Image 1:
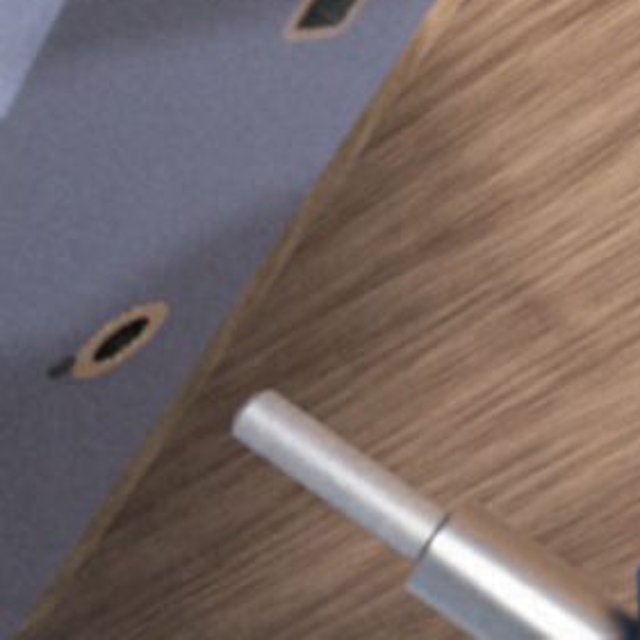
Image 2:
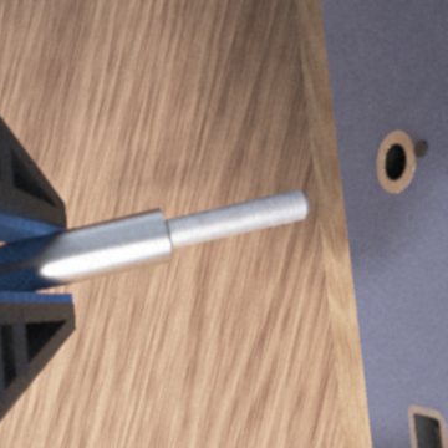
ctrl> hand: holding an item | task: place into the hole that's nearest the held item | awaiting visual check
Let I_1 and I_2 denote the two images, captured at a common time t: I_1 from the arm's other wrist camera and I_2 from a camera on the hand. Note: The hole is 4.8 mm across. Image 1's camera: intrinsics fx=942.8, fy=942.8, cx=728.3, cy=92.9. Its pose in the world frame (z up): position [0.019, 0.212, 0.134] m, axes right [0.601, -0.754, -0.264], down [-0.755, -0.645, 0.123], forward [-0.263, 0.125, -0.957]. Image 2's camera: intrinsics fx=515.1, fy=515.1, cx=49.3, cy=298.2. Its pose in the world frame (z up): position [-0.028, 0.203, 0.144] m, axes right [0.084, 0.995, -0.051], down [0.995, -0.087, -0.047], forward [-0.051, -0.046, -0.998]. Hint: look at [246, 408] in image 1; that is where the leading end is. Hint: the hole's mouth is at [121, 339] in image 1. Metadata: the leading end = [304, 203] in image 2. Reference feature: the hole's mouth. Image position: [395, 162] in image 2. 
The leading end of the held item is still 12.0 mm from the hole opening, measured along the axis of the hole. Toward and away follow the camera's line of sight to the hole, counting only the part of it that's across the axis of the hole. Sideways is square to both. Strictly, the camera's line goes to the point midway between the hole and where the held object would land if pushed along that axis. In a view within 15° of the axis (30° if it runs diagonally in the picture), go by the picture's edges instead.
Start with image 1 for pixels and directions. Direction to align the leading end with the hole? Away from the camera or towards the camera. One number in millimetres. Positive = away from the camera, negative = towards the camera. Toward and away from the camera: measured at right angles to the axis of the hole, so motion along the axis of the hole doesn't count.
3.3
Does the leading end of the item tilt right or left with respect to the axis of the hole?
Left
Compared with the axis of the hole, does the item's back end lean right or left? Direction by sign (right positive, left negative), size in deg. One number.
8
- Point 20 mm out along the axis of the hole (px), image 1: [295, 514]
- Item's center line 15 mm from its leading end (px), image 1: [405, 519]
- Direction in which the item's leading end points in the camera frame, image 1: [-0.84, -0.53, 0.08]
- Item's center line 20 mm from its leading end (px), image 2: [149, 238]
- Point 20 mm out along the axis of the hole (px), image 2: [237, 177]
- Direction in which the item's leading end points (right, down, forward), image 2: [0.97, -0.21, -0.12]
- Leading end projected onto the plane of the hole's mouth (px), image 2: [400, 194]
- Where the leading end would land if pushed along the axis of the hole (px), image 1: [141, 303]
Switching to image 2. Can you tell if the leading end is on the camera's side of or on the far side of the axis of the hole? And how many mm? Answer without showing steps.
1.2 mm to the camera's side
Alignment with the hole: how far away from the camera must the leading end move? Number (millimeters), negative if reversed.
1.2
